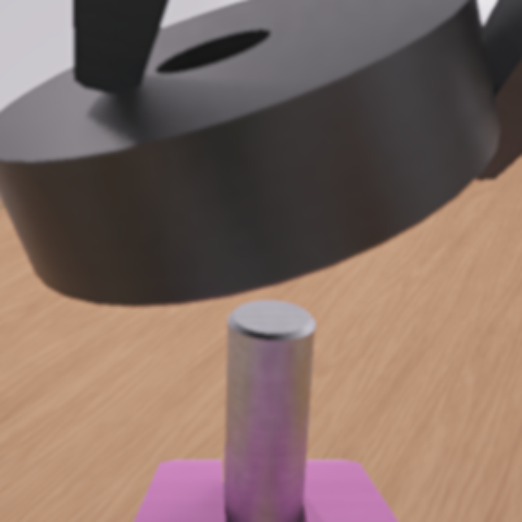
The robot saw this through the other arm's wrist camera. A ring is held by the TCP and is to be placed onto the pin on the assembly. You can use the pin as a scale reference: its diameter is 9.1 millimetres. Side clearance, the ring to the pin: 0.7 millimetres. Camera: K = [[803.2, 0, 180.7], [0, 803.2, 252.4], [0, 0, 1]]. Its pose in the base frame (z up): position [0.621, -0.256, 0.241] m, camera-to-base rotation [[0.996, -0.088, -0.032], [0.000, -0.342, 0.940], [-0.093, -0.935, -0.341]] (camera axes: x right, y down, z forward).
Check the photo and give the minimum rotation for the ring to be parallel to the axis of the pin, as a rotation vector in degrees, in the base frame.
[-4, 18, 1]

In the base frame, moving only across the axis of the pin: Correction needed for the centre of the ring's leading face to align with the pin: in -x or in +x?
+x

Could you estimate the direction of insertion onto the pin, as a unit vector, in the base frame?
[-0.09, 0.01, -1.00]

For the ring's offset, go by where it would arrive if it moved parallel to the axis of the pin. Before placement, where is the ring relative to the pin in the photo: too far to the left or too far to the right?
It's too far to the left.

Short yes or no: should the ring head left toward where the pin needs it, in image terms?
No

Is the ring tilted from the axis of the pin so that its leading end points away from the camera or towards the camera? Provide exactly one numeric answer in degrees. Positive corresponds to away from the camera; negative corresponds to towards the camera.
7

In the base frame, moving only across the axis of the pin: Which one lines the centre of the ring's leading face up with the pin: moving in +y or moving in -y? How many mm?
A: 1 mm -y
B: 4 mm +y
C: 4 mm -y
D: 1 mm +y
B

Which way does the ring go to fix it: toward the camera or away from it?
Away from the camera, 4 mm.

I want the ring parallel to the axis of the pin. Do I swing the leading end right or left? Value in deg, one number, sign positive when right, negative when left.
-18

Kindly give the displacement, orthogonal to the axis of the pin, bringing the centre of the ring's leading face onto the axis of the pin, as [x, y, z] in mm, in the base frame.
[2.8, 3.6, -0.2]
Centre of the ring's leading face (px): [251, 178]
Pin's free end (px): [271, 315]
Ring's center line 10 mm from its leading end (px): [220, 76]
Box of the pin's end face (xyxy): [233, 300, 310, 332]
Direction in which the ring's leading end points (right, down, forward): [0.31, 0.86, 0.41]
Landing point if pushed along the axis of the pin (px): [247, 331]
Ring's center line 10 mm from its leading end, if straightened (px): [255, 68]
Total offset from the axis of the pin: 5 mm
